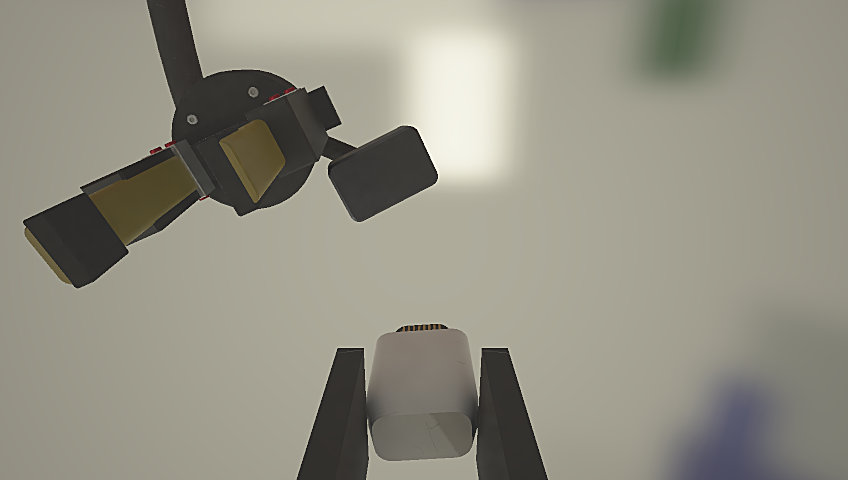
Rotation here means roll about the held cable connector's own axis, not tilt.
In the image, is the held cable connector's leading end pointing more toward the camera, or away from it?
Away
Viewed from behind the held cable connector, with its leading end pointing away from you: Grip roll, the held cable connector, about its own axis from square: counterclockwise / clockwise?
Counterclockwise
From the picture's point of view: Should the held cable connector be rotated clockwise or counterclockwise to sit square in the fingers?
Clockwise
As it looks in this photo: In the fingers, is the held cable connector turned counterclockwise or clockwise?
Counterclockwise
